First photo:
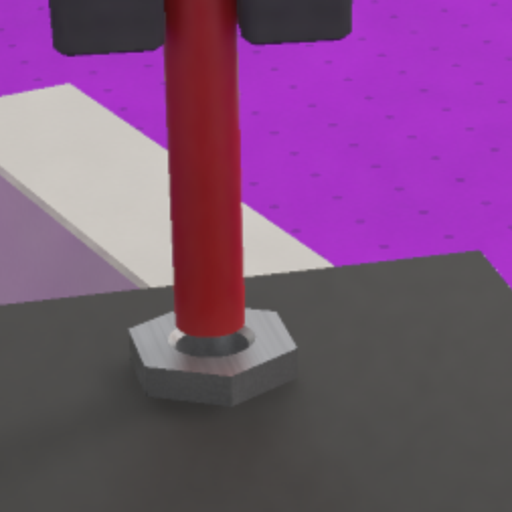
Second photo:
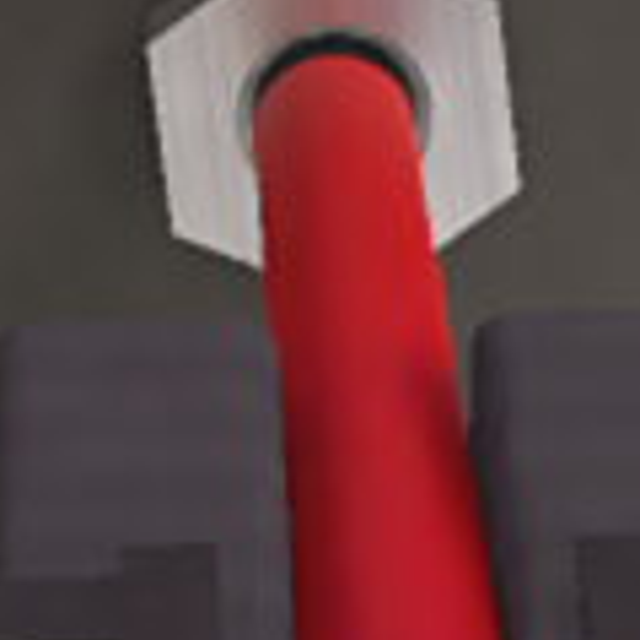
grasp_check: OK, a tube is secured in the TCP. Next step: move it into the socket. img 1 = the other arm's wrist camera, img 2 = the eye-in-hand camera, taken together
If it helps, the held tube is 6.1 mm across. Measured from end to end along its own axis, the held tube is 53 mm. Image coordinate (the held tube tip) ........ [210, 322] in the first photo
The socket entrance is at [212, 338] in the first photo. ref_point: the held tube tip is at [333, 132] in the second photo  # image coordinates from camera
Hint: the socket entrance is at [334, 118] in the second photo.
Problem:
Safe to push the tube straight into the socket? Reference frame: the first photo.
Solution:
Yes. It's lined up and straight, so push it straight in.
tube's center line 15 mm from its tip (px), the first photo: [204, 157]
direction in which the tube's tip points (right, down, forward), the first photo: [0.03, 0.86, 0.50]
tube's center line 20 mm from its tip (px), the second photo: [361, 371]
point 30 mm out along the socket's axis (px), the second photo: [380, 496]
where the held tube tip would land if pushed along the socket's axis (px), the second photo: [331, 116]
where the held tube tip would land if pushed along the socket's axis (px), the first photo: [210, 338]
